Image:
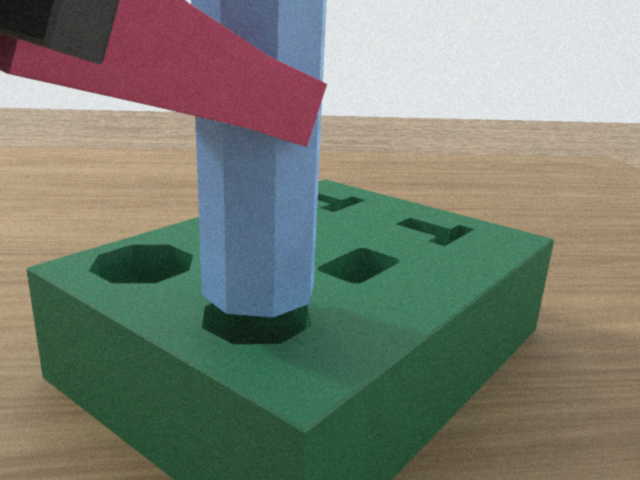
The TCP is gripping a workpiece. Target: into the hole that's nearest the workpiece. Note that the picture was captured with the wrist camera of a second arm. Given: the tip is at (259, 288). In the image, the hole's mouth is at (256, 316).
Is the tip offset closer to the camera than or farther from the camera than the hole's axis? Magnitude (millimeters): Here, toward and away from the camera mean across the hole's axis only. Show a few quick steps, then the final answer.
Tip at (259, 288), hole at (256, 316)
Gap along the axis ≈ 8.9 mm
Pushed straight in, it lands at (259, 314)
Its miss has a component of 1.1 px farther from the camera
Scale that way ≈ 1.61 px/mm
Offset = 1.1 / 1.61 = 0.7 mm
Final answer: 0.7 mm farther
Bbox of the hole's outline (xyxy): [202, 292, 310, 344]
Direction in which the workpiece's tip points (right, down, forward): [-0.05, 0.92, 0.39]
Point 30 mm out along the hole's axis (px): (257, 223)
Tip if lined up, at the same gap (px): (256, 289)
